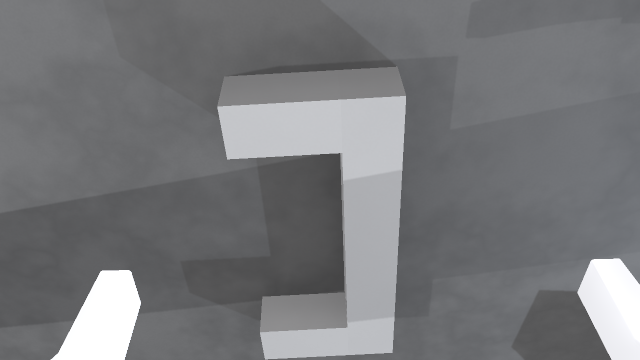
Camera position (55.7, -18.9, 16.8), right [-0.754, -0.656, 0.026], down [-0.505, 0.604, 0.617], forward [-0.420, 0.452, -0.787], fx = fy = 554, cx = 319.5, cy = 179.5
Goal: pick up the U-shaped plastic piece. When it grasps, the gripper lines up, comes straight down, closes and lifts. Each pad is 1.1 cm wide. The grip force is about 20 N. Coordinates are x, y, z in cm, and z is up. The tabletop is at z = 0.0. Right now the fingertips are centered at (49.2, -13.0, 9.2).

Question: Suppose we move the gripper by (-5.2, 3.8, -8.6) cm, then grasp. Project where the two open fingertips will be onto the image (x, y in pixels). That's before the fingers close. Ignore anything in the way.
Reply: (254, 225) and (485, 220)

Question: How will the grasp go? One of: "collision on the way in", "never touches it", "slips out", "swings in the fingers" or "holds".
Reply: holds
